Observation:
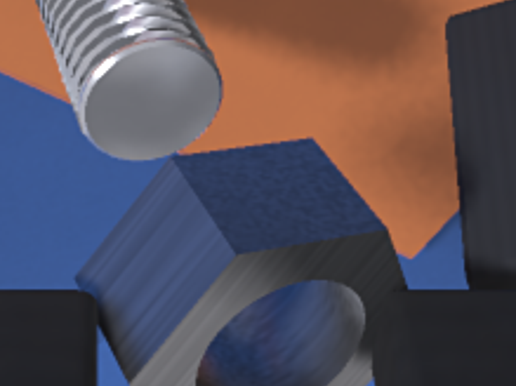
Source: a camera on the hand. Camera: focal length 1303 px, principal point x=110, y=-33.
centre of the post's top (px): x=153, y=104
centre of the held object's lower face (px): x=214, y=250
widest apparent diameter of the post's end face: 148 px
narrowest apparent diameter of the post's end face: 114 px
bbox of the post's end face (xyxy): [80, 42, 224, 163]
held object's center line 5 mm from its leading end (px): x=252, y=308
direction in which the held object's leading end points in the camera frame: [-0.37, -0.50, 0.78]
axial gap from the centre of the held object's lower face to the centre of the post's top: 9.6 mm
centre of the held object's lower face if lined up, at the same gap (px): x=196, y=201
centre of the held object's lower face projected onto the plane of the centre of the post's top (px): x=170, y=151
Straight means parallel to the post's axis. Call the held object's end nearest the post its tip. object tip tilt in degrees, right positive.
-7.3
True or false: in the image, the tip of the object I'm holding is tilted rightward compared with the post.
False
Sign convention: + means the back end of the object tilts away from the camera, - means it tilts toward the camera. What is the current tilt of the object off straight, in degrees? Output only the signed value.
+3.7
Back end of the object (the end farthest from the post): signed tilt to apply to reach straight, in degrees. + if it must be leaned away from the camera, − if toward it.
-3.7°
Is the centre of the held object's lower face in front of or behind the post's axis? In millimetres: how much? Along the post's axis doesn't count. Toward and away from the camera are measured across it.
4.3 mm behind
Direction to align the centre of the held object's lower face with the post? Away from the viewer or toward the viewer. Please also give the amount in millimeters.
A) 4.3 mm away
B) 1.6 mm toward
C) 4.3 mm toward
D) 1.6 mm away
C
